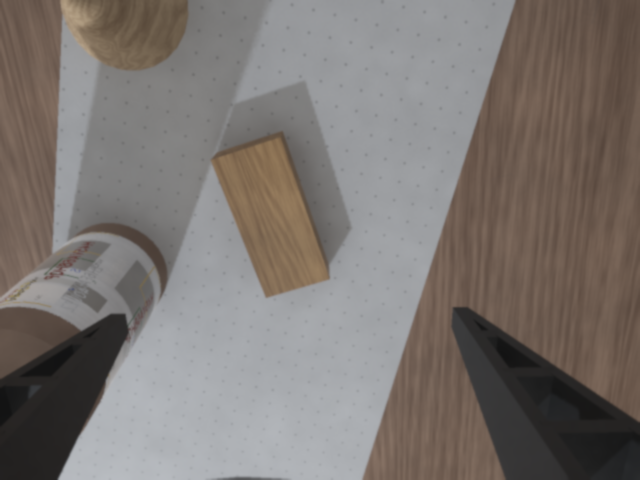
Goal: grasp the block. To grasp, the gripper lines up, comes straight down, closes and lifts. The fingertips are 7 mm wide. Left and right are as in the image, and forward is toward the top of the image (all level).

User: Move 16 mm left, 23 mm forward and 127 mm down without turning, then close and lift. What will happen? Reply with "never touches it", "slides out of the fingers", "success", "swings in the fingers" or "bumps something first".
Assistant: success
